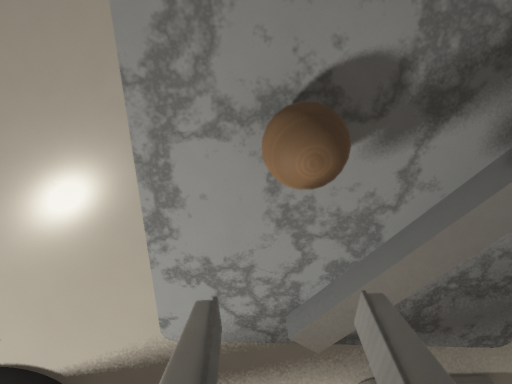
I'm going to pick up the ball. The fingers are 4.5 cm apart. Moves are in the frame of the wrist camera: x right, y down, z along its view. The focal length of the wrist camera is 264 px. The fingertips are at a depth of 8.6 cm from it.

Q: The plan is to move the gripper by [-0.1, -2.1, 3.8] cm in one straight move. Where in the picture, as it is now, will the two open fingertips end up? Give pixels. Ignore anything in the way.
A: [228, 231] and [323, 227]

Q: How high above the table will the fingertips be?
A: 1.9 cm

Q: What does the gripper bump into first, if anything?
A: Nothing

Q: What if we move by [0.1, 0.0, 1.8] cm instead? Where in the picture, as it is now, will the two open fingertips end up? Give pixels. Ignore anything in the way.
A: [227, 292] and [341, 287]

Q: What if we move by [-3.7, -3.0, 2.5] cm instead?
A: [140, 213] and [246, 209]

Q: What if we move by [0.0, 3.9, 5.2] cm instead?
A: [233, 342] and [319, 338]

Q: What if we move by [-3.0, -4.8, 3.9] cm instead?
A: [168, 174] and [263, 171]

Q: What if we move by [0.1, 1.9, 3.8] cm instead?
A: [233, 316] and [328, 312]

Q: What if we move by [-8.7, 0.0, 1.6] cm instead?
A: [0, 294] and [117, 289]
